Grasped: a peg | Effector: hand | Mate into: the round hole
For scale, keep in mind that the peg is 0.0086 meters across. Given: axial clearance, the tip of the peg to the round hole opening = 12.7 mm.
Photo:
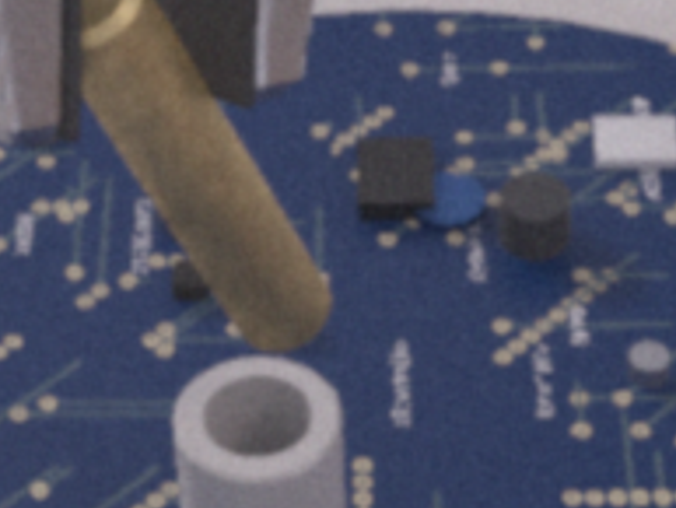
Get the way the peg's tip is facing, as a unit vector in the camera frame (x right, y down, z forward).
[0.35, 0.56, 0.75]
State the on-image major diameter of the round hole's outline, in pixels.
110 px
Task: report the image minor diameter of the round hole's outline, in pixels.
82 px
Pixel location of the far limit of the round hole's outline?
[255, 375]
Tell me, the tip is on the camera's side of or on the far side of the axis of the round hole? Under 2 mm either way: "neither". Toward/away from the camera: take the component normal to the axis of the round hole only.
neither
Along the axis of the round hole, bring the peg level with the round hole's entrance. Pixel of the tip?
[291, 413]
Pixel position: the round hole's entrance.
[257, 415]
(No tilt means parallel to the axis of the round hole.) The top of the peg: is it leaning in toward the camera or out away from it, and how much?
In toward the camera, 11.9 degrees
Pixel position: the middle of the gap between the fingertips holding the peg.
[114, 106]
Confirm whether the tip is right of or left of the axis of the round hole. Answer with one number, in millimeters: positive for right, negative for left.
3.1
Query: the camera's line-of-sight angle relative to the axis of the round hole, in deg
42.4 degrees
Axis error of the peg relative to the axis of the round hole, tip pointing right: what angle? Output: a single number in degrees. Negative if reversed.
17.0
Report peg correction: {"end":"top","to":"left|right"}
{"end":"top","to":"right"}
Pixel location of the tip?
[286, 314]
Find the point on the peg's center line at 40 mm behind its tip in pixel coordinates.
[121, 53]
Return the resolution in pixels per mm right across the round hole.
11.2
